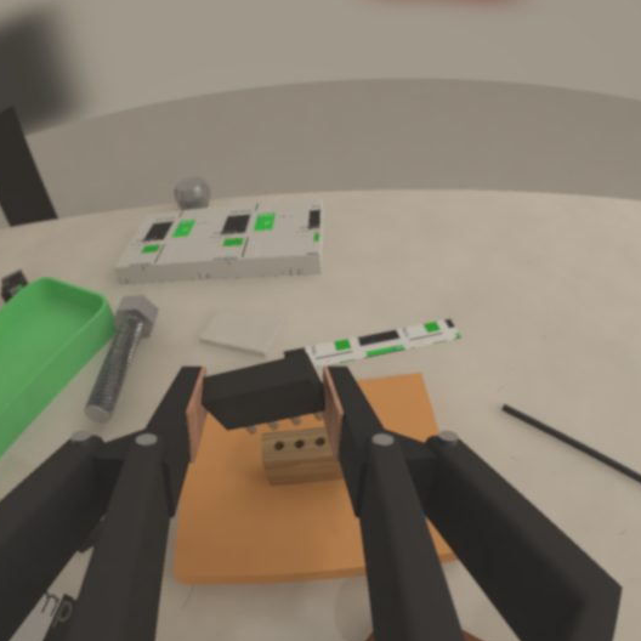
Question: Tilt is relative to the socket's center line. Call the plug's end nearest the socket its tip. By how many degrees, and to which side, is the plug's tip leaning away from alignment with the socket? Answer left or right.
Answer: 11.9 degrees, right
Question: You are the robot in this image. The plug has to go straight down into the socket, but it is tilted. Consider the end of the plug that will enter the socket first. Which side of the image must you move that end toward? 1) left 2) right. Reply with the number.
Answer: 1
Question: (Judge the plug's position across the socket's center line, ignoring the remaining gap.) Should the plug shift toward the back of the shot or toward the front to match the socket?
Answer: Toward the back
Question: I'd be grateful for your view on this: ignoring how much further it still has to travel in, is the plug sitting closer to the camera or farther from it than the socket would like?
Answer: closer
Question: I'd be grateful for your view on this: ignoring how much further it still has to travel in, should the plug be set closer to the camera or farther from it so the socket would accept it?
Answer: farther
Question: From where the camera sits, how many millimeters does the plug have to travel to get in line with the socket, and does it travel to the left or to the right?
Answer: 7.2 mm, to the right
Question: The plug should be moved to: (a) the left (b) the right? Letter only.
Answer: b
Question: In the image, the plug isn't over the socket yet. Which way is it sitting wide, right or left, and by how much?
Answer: Left, 7.2 mm
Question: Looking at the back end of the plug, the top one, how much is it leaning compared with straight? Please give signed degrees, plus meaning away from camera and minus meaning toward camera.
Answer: -6.9°
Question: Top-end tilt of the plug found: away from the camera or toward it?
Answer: The top end is tilted 6.9° toward the camera.
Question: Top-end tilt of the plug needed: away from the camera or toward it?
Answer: The top end needs tilting 6.9° away from the camera.
